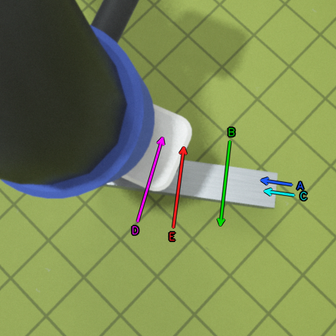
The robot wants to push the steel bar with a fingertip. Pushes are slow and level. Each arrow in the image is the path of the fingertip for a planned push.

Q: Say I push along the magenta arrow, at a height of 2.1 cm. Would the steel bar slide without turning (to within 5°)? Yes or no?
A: No
